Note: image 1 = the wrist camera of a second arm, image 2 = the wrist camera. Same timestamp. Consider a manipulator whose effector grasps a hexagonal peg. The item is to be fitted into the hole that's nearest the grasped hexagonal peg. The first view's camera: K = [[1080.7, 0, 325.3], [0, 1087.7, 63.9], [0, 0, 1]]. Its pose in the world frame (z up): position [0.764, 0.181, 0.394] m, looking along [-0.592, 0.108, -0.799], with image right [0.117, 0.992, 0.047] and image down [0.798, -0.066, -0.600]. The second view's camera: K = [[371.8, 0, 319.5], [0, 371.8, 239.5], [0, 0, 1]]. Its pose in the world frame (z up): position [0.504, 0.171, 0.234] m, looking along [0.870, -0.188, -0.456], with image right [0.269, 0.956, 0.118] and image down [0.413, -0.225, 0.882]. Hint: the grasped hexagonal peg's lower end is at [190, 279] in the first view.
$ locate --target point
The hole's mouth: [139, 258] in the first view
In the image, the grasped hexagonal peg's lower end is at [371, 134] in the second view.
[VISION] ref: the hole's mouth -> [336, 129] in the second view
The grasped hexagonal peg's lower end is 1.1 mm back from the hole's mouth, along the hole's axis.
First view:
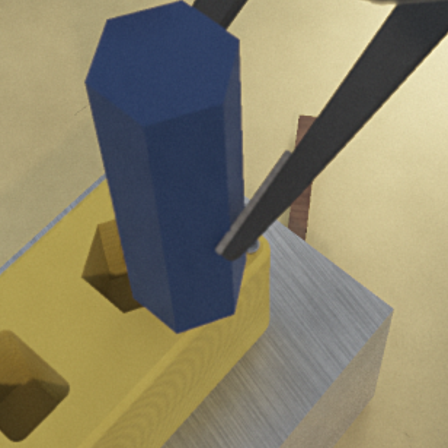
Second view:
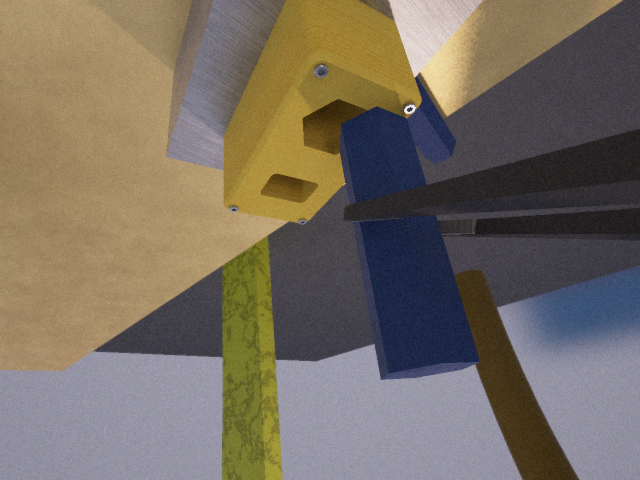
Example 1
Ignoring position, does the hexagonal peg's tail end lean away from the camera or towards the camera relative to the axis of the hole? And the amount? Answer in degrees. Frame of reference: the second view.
0 degrees

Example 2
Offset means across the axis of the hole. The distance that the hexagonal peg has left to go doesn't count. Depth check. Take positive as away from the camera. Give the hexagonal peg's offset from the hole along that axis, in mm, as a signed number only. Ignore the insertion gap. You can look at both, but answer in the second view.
+7.3

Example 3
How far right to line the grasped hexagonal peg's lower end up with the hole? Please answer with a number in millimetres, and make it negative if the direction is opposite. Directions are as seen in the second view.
-14.1

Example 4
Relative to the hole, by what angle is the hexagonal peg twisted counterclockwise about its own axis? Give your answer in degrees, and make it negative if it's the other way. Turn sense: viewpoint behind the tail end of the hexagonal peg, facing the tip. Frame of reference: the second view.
0

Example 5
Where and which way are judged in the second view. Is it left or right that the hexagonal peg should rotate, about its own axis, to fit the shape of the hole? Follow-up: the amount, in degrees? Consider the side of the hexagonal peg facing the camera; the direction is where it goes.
0 degrees

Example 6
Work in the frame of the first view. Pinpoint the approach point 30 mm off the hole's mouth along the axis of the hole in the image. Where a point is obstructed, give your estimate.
[128, 204]

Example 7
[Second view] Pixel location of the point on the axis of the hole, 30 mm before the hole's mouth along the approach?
[347, 187]

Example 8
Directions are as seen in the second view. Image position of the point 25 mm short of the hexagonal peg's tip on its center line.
[382, 181]

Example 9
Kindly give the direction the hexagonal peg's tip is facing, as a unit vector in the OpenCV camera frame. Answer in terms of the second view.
[-0.12, -0.88, 0.45]

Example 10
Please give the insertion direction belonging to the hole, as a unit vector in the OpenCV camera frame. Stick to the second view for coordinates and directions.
[-0.12, -0.88, 0.46]

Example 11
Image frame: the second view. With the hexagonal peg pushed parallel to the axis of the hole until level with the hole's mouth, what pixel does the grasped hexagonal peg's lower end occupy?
[371, 132]

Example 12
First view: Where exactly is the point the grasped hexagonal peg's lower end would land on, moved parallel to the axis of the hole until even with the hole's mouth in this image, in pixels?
[190, 280]
